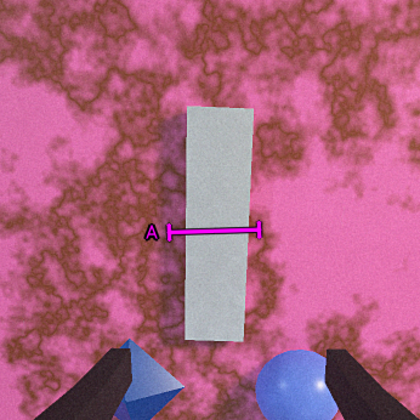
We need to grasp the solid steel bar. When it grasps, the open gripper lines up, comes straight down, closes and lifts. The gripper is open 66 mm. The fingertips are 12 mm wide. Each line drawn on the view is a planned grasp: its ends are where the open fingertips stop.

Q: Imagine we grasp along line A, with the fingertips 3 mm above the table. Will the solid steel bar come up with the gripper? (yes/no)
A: yes
